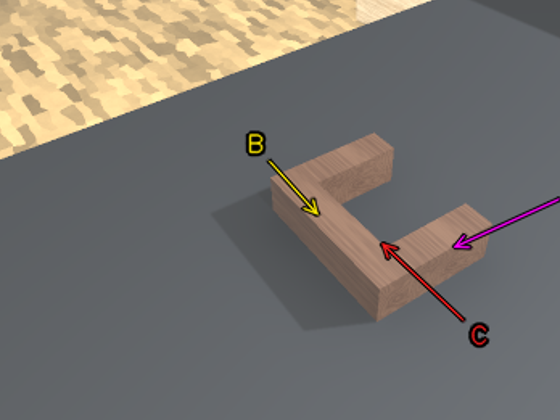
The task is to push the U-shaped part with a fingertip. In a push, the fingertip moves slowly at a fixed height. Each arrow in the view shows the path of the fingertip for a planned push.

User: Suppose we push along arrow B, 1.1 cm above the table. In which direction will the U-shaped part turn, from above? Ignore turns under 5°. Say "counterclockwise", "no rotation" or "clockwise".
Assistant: counterclockwise
